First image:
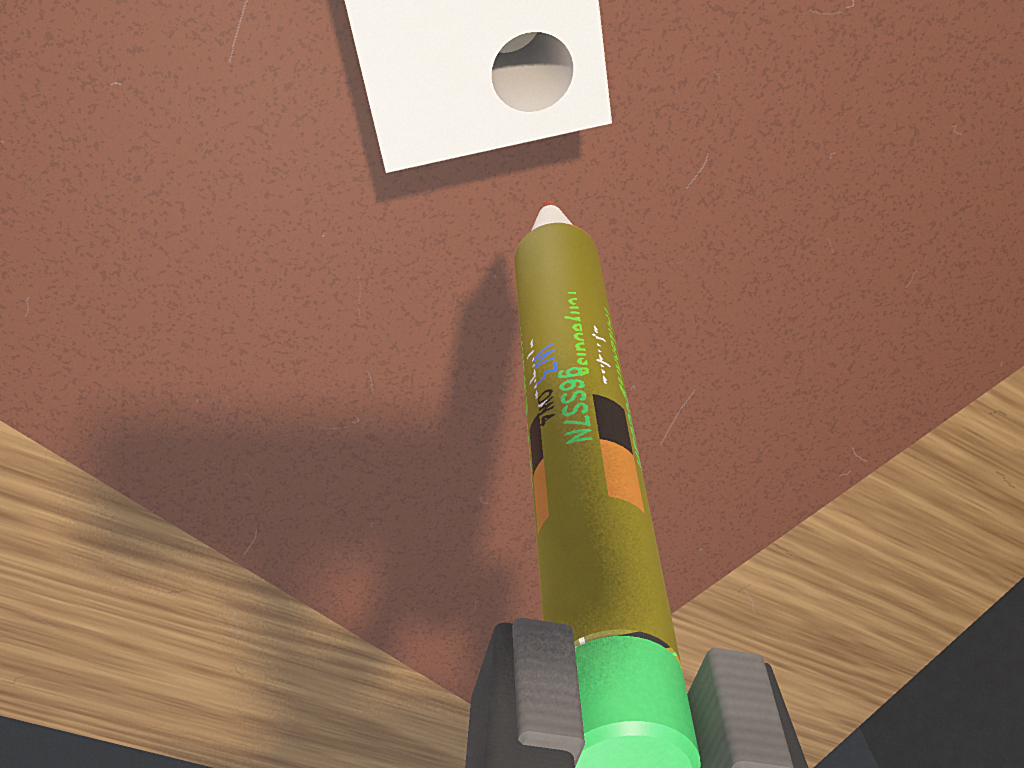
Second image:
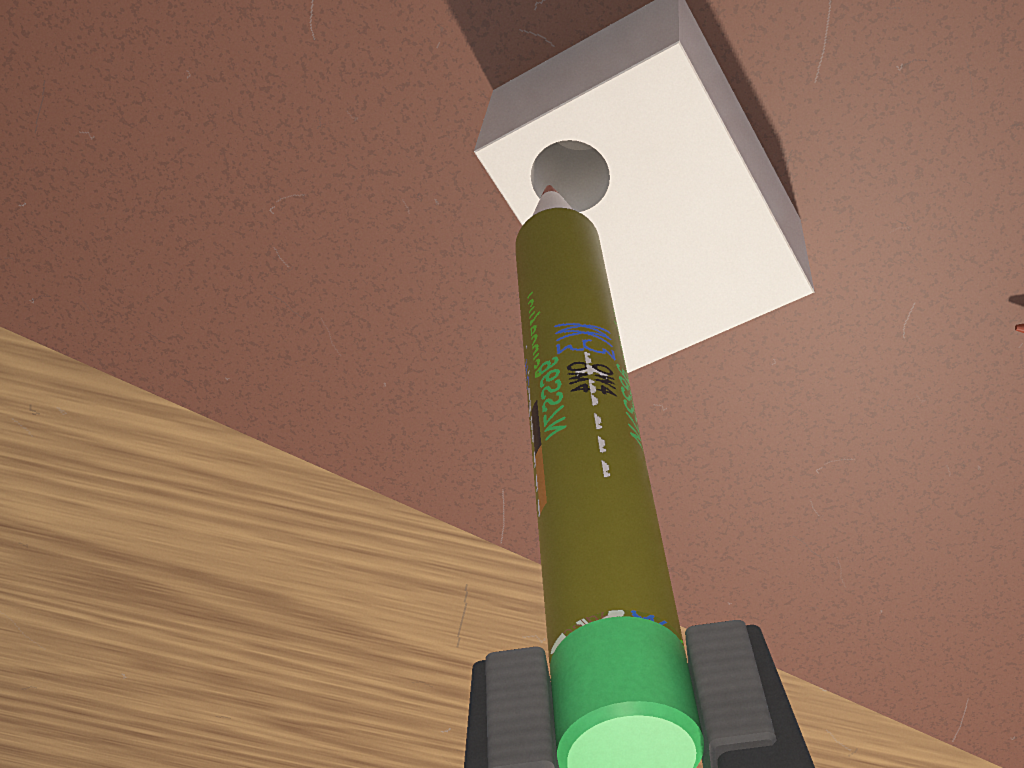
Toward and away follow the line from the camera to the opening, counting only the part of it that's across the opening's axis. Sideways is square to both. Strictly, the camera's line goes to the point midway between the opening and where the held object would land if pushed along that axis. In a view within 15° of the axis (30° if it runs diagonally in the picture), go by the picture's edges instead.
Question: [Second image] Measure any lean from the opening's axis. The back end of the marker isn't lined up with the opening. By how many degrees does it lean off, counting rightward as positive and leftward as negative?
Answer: +8°

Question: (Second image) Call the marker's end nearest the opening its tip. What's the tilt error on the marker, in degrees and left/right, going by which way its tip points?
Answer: 8° left

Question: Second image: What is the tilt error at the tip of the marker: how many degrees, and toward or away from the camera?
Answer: 2° away from the camera

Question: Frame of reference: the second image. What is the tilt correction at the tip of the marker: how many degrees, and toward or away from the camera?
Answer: 2° toward the camera

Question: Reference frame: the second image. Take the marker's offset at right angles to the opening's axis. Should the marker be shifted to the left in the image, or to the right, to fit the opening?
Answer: It should be shifted to the right.

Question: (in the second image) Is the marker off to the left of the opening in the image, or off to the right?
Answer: It's off to the left.

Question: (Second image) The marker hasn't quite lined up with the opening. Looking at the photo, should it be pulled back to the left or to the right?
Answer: It should be pulled back to the right.

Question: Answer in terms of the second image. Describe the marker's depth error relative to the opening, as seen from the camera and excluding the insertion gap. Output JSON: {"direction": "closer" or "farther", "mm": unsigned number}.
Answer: {"direction": "closer", "mm": 13.2}

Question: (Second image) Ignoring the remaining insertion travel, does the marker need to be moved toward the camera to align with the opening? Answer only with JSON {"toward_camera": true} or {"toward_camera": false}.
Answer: {"toward_camera": false}
